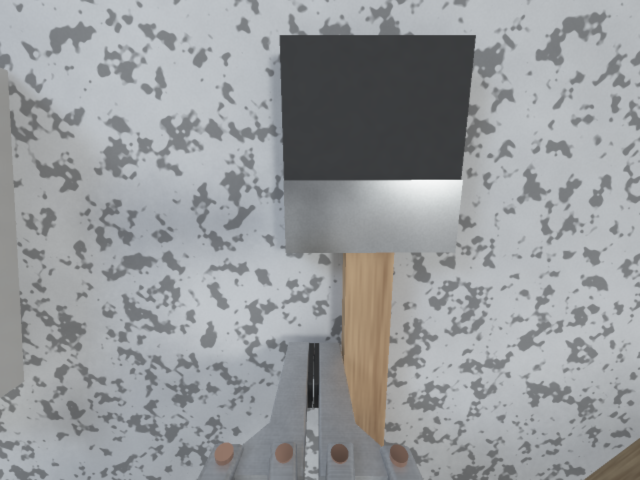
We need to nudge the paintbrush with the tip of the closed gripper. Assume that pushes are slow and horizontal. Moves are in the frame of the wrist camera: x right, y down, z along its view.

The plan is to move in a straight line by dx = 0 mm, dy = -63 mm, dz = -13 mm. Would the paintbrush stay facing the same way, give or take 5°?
No
